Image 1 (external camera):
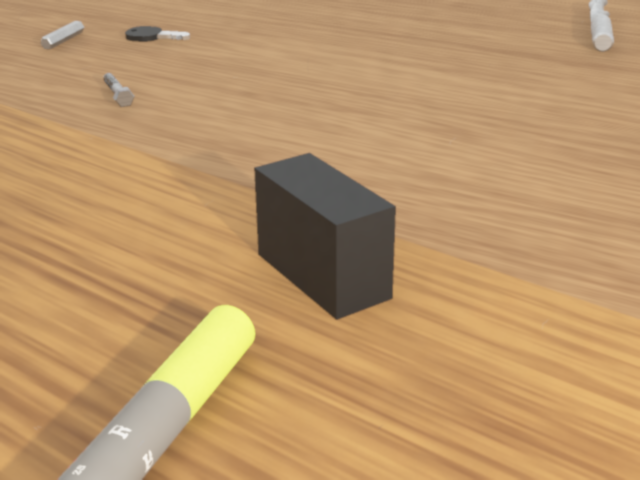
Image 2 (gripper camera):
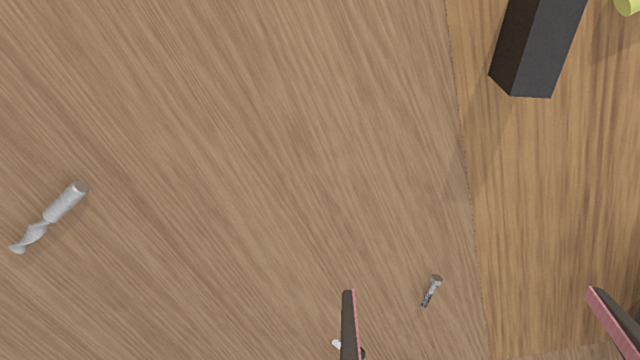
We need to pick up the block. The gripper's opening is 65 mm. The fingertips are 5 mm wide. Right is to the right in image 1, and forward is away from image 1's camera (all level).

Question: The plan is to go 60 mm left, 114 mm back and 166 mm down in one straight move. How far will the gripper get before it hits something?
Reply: About 179 mm
